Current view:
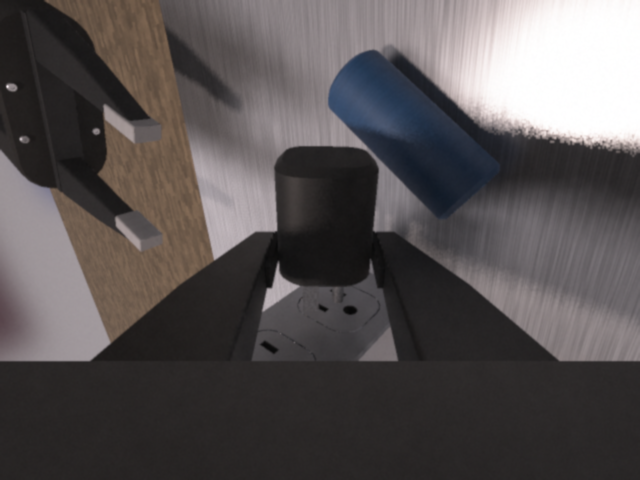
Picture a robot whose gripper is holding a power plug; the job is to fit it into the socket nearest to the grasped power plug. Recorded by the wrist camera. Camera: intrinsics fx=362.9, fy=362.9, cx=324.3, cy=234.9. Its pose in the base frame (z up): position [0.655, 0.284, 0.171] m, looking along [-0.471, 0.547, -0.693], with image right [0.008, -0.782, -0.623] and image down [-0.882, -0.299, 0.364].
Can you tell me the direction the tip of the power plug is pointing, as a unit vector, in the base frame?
[-1.00, 0.01, 0.00]
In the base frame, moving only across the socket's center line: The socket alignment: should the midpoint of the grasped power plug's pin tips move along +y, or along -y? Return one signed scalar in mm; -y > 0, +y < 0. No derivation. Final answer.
4.5
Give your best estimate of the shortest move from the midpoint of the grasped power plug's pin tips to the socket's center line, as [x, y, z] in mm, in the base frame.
[0.0, -4.5, -4.9]
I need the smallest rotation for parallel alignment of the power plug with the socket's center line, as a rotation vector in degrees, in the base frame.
[0, 0, 1]
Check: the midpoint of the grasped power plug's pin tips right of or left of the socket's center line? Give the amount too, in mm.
6.5 mm left
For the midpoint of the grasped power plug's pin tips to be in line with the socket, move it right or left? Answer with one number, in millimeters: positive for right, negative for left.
6.5
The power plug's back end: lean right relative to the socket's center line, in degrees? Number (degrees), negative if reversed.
1
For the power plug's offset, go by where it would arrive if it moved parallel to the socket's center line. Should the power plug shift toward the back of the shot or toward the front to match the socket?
Toward the back
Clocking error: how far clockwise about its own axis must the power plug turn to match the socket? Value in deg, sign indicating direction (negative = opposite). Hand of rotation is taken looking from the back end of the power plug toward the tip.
39
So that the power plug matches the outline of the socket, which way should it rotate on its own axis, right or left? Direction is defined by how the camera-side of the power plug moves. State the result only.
left
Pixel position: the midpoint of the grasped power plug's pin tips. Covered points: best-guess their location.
(323, 300)
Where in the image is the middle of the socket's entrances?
(338, 304)
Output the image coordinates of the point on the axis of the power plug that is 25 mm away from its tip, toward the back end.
(324, 248)
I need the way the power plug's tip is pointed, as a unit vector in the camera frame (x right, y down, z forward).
[-0.02, 0.88, 0.47]
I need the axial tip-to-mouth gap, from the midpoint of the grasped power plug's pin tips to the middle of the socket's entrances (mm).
2.9
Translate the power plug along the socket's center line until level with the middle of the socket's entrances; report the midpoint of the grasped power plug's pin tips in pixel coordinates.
(323, 305)
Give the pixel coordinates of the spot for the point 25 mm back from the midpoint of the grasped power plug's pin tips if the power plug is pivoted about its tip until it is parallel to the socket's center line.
(323, 248)
